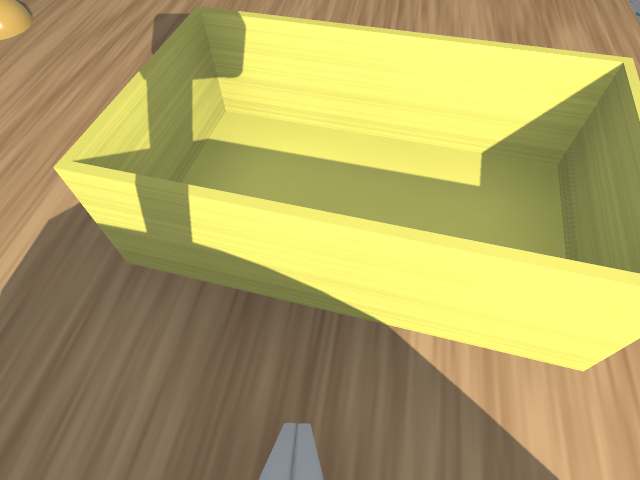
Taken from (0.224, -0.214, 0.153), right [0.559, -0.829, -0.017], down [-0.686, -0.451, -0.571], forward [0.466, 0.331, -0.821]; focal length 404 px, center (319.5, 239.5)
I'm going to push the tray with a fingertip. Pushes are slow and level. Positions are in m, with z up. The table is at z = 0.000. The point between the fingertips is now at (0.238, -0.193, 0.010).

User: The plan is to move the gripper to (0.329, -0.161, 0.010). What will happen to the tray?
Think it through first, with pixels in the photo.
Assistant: The push goes from (297, 433) to (357, 209).
In the photo, it goes mostly up.
The center of mass is at (364, 179). Projected to the push's height, it's at (362, 197).
The push's line passes through the center of mass.
Pushing up, through the center of mass, slides it with almost no turn.
Answer: It slides along with almost no turn.
